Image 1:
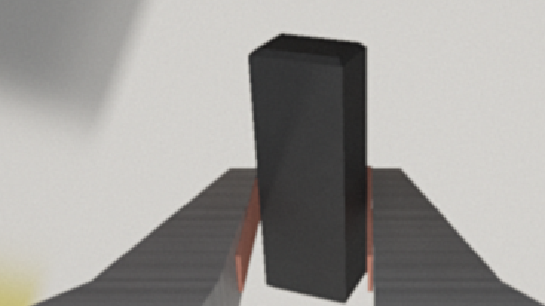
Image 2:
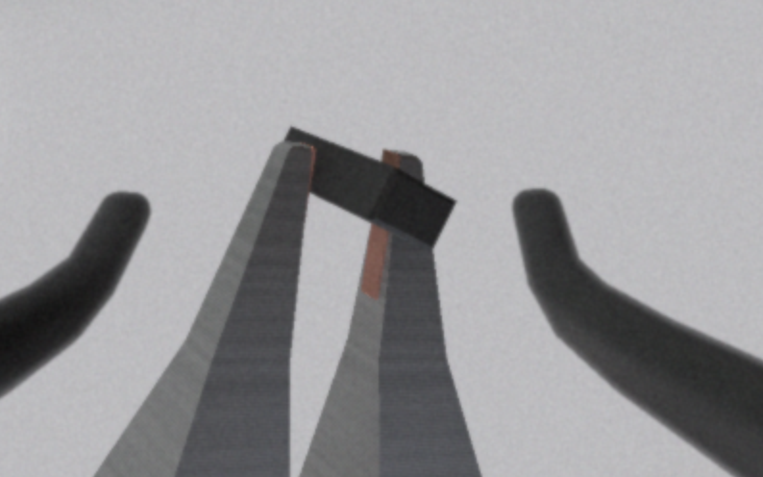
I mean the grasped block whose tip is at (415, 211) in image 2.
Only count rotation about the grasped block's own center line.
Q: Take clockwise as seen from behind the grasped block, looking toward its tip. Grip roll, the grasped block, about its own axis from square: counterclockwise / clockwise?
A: counterclockwise
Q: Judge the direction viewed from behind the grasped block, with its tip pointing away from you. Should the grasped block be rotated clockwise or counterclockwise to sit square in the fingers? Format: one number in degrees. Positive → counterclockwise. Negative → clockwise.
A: -21
